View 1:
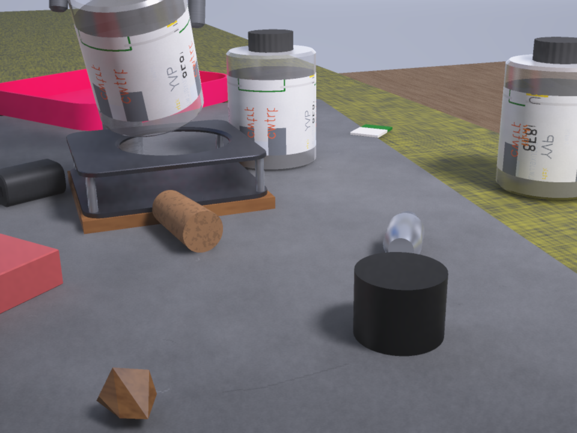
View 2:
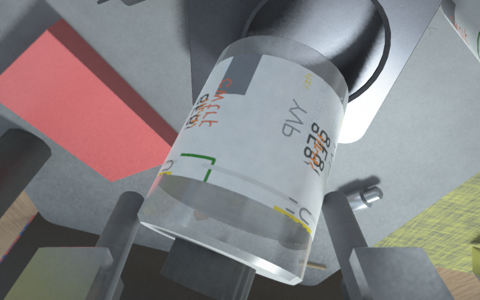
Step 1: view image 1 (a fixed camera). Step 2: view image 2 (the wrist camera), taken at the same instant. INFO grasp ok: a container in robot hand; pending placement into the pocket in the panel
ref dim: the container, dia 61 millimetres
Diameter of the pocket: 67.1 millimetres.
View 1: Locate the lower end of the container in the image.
(152, 109)

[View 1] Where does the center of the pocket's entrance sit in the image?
(174, 140)

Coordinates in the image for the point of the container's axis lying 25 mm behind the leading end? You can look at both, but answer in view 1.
(144, 72)

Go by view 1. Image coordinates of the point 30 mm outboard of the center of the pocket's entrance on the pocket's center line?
(171, 91)

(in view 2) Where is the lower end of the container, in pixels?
(280, 87)

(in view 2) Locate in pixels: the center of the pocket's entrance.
(310, 57)

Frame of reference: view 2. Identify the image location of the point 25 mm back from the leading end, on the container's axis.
(262, 131)

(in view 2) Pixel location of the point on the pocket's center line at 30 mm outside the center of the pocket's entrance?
(310, 93)

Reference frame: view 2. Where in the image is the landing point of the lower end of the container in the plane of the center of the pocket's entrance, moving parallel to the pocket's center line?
(282, 63)

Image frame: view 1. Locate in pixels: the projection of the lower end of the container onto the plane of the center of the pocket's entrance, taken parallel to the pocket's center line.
(155, 144)

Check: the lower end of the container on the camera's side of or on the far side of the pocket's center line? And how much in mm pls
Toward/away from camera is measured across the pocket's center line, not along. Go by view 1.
7.9 mm to the camera's side

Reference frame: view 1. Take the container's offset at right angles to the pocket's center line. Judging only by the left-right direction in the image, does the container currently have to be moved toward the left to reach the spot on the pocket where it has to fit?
No

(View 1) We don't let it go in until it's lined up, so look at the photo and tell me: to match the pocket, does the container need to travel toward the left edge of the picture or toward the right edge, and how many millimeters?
Toward the right edge, 11.5 mm

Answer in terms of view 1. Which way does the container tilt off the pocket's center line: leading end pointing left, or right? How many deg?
7 deg right

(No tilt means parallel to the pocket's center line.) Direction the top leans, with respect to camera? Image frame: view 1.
Toward the camera.

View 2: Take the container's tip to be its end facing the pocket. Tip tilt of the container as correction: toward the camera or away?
As correction, the tip should be tilted 16° away from the camera.

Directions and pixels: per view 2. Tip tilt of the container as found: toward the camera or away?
As found, the tip is tilted 16° toward the camera.
